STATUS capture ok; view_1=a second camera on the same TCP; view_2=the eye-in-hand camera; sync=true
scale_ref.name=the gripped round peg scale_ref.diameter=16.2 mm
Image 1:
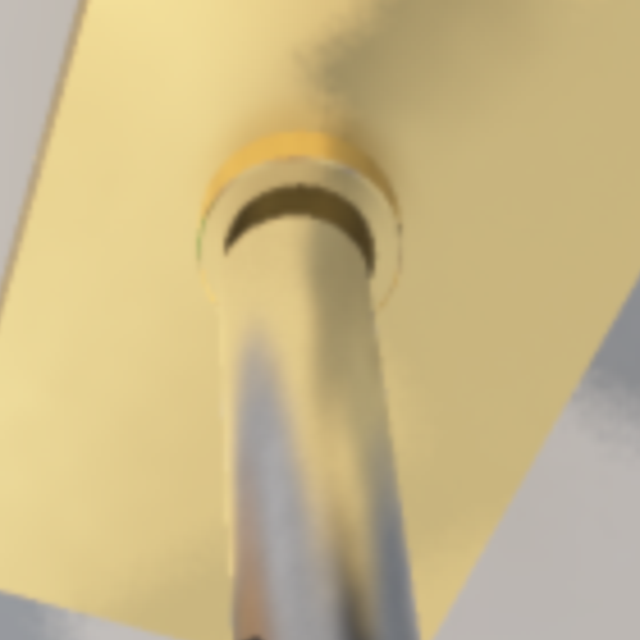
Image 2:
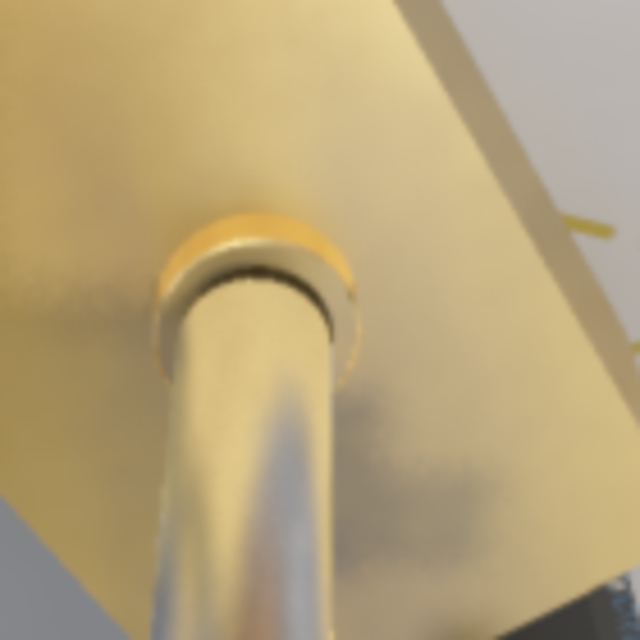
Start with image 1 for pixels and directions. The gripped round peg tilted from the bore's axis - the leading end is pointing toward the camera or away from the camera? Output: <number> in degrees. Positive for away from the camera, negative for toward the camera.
-1

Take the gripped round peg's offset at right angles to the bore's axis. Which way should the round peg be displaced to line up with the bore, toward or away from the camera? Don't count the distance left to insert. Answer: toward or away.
toward

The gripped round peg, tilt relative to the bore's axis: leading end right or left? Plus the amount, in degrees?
left, 3°

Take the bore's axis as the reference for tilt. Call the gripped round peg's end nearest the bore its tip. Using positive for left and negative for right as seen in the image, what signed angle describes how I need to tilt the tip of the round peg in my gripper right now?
-3°
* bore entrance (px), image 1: (299, 256)
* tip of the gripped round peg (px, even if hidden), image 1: (292, 281)
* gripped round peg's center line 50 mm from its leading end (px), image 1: (321, 590)
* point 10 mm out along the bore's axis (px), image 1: (298, 306)
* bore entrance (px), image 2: (256, 339)
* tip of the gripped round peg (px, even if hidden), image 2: (253, 345)
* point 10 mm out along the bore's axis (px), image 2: (259, 389)
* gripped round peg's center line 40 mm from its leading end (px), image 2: (243, 589)
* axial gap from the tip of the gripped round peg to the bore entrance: 0.0034 m
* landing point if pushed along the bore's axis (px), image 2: (252, 329)
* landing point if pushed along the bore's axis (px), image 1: (293, 265)

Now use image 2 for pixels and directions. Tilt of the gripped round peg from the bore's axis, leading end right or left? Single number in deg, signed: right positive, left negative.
3

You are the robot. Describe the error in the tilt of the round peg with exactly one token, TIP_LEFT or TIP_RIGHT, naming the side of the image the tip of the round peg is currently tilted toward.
TIP_RIGHT
